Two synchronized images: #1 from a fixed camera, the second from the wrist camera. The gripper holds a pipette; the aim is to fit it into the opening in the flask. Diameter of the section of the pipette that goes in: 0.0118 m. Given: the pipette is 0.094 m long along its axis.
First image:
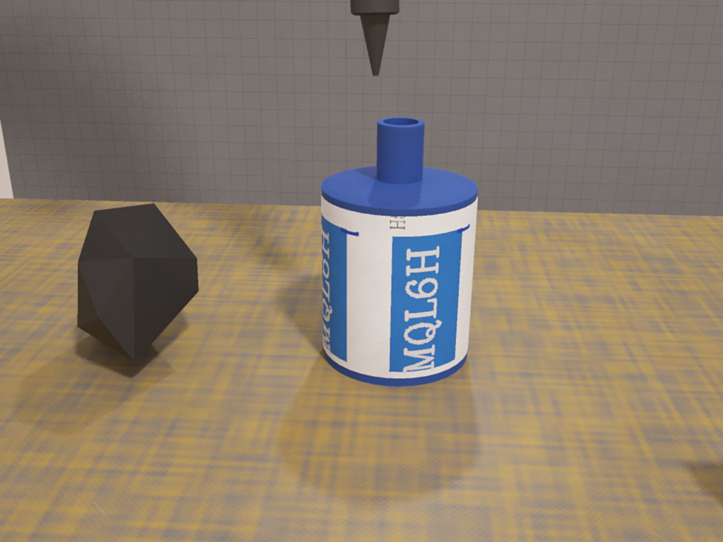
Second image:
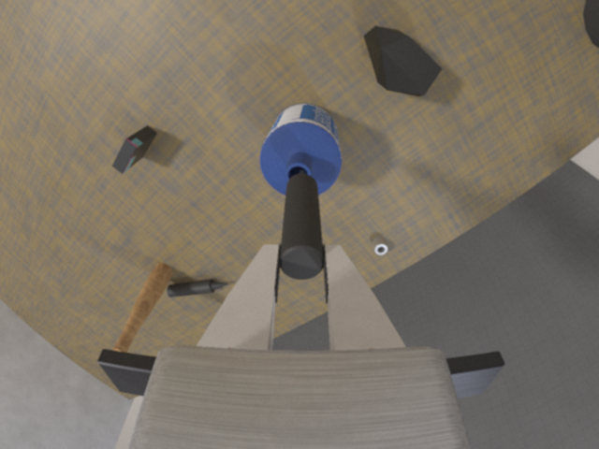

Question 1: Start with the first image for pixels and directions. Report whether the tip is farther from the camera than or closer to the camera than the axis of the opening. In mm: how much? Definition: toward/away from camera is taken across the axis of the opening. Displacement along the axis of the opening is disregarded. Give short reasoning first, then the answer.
The first image: tip at (375, 75), opening at (400, 121)
The second image: tip at (302, 171), opening at (298, 175)
Let g be the gap along the axis, d the offset away from the first image's camera, and s the offset to the right in the first image
s ≈ -10.4 mm
In the first image it looks 17.5 mm out along the axis: 0.98 g + 0.2 d = 17.5
In the second image it looks 2.3 mm across the axis (right is positive): 0.78 d - 0.63 s = 2.3
Solving: g = 19.0 mm, d = -5.5 mm
Answer: closer, 5.5 mm

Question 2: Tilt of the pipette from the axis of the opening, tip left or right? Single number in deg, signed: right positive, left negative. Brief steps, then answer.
Tip at (375, 75)
20 mm back along its center line: (375, 22)
If it were straight, that would be at (376, 22)
The difference has a component of 1.4 px left
At about 2.62 px/mm, that's 1.4 / 2.62 = 0.5 mm
Its rear end leans asin(0.5 / 20) = 1° that way, so its tip points right
Answer: 1

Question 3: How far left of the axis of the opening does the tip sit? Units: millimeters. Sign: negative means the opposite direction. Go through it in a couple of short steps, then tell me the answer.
Tip at (375, 75), opening at (400, 121)
Gap along the axis ≈ 19.0 mm
Pushed straight in, it lands at (375, 124)
Its miss has a component of 25.7 px left
Scale that way ≈ 2.48 px/mm
Offset = 25.7 / 2.48 = 10.4 mm
Answer: 10.4
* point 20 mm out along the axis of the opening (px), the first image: (402, 71)
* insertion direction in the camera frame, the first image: [-0.01, 0.93, 0.38]
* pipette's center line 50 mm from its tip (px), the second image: (301, 210)
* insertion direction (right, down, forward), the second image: [0.06, -0.53, 0.85]
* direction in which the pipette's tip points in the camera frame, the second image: [0.01, -0.55, 0.84]
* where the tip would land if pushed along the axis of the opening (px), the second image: (303, 161)

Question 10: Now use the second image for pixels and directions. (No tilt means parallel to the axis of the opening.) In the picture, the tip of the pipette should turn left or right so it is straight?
right

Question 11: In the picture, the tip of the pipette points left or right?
left
